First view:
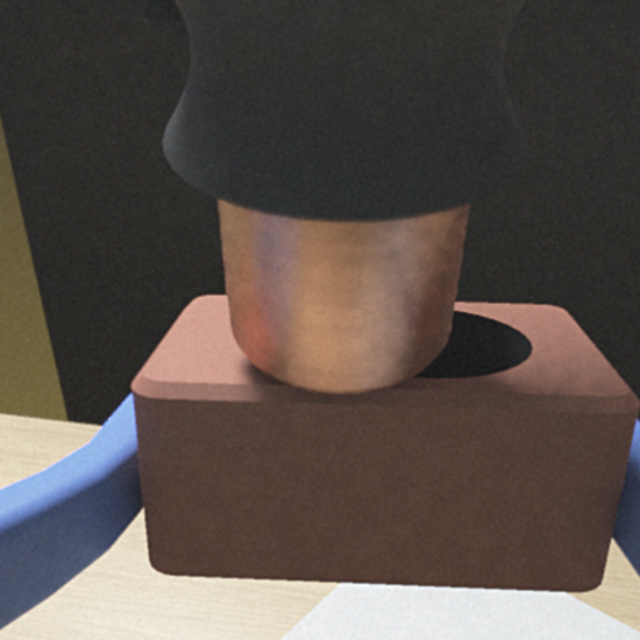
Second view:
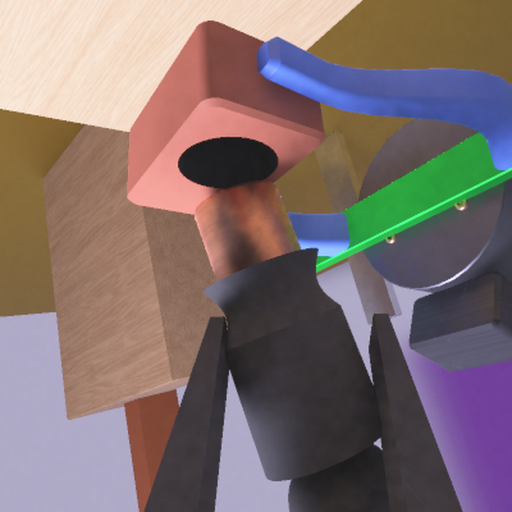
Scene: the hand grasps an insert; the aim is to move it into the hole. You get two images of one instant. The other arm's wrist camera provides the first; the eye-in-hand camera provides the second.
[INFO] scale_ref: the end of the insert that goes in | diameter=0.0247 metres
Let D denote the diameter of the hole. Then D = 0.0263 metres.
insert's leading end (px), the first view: x=340, y=324
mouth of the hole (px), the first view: x=423, y=338
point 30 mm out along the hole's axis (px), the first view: x=443, y=72
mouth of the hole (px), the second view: x=229, y=164
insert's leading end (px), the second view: x=235, y=198
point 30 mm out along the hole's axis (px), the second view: x=235, y=273
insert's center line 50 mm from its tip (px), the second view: x=298, y=370
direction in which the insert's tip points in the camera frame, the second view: [-0.36, -0.91, 0.22]
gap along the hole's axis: 3.8 mm
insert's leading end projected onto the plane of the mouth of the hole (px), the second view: x=234, y=187
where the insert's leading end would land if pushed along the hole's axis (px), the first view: x=339, y=356
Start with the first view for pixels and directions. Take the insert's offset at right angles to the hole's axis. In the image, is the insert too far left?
Yes
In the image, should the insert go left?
No
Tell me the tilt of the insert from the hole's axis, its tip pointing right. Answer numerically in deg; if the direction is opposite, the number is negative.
-1
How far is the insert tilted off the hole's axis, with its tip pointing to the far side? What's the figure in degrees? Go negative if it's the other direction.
18
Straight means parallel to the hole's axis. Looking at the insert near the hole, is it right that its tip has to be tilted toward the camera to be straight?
Yes
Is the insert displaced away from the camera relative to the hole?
No
